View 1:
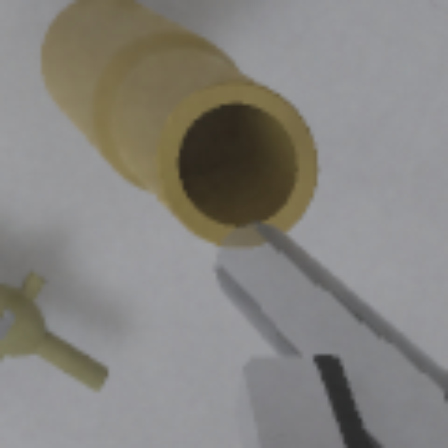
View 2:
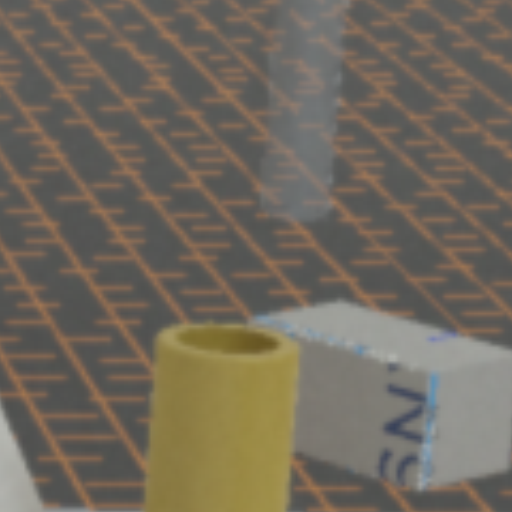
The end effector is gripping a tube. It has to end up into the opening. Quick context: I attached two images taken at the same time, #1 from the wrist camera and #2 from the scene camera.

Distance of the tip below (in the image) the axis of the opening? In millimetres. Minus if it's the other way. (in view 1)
8
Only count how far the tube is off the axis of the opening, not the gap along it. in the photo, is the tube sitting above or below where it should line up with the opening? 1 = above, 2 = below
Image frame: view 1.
2
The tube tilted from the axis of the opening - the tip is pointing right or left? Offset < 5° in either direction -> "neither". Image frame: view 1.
neither
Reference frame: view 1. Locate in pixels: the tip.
[258, 267]
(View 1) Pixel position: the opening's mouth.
[237, 164]
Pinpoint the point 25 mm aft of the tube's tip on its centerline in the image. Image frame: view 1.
[325, 333]
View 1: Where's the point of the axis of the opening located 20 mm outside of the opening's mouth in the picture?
[281, 199]
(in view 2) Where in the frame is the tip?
[294, 213]
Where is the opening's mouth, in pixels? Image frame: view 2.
[228, 340]
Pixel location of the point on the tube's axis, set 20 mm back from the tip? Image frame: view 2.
[305, 79]
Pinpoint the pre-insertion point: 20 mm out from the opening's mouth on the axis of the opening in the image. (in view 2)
[238, 208]
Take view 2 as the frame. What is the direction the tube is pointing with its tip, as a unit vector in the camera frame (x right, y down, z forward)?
[-0.04, 0.97, 0.24]
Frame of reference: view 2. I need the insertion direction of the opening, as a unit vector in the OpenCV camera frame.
[-0.04, 0.97, 0.24]
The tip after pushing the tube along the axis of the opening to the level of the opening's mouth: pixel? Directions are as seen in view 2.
[283, 347]
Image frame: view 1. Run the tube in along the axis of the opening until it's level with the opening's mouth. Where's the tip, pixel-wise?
[215, 225]
